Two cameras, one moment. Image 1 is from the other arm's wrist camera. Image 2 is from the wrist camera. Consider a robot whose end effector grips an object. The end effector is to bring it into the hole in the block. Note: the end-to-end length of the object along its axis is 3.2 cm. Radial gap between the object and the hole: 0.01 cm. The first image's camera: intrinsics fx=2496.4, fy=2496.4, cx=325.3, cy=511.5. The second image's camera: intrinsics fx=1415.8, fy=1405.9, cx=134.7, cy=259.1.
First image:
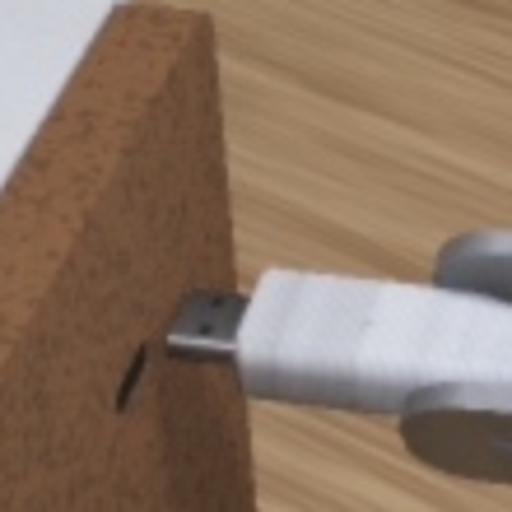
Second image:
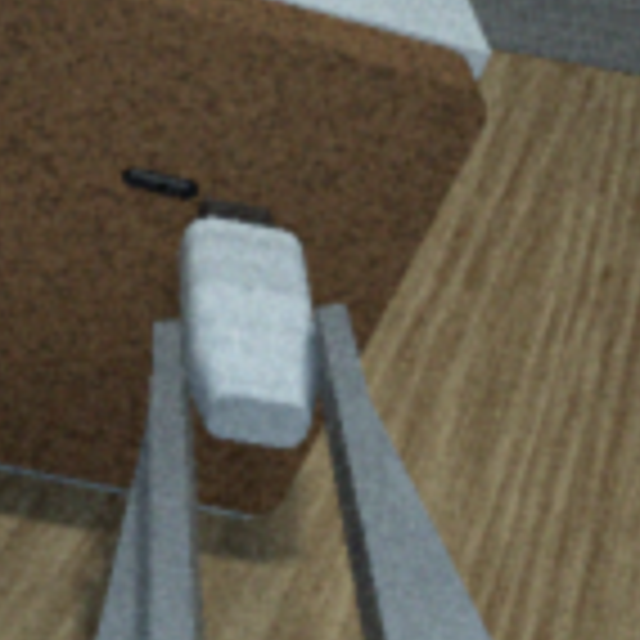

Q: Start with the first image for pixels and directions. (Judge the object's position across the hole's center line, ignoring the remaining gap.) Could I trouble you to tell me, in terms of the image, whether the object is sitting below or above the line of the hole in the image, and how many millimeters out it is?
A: Above, 5.2 mm

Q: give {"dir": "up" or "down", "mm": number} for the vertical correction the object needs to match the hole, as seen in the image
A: {"dir": "down", "mm": 5.2}

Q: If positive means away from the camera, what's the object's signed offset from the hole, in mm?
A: +6.5 mm

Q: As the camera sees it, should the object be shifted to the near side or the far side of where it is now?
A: the near side
